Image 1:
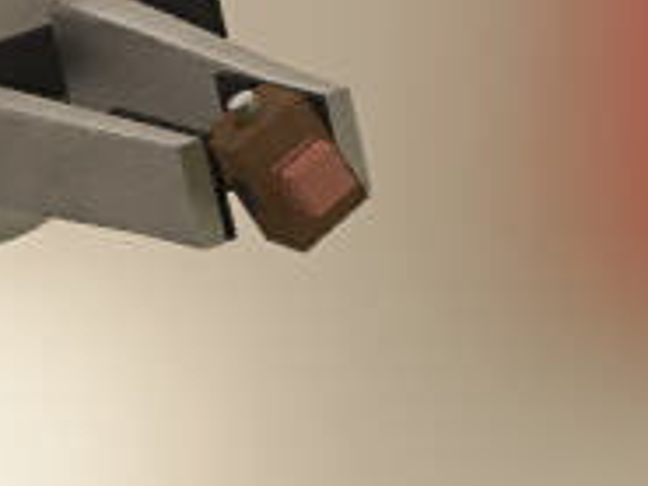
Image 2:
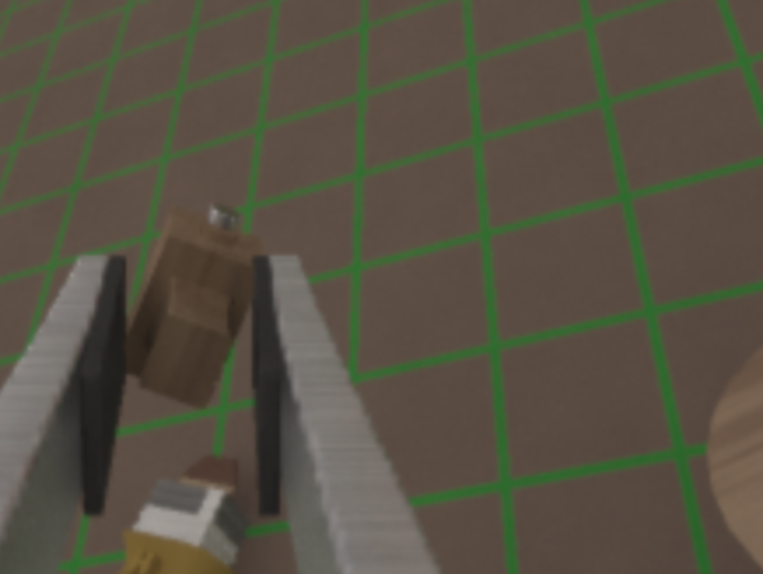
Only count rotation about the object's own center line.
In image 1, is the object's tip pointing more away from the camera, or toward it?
Toward
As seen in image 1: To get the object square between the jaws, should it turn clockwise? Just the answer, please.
Yes
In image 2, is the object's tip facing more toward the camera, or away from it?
Away
